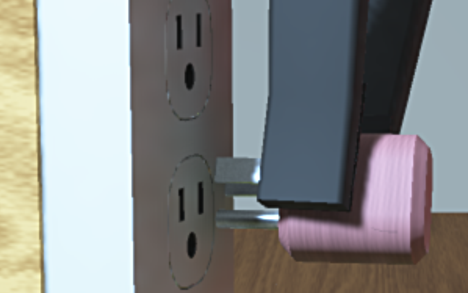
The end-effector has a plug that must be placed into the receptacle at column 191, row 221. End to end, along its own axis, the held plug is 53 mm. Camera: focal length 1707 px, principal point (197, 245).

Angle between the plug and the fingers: 86°
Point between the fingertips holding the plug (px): (321, 222)
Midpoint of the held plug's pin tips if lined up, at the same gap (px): (197, 222)
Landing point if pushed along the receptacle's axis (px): (213, 196)
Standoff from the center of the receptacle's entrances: 1.5 mm

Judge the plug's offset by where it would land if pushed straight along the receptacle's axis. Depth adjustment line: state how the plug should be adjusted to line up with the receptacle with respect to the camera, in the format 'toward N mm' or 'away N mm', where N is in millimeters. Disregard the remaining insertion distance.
toward 14.3 mm

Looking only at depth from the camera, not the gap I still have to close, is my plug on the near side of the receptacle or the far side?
It's on the far side.

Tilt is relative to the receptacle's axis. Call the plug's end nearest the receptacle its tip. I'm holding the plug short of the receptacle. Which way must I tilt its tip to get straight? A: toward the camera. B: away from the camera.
B

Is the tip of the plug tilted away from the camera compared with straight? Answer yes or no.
no
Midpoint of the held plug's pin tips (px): (218, 196)

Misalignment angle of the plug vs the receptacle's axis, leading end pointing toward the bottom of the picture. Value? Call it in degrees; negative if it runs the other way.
+1
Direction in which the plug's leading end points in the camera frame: [-0.97, -0.02, 0.23]

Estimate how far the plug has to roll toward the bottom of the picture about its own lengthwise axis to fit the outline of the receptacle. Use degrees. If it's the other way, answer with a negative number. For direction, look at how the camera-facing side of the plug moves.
+23

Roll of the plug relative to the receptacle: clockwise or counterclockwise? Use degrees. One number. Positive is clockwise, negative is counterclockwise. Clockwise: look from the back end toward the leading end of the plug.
+23
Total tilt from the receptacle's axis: 8°
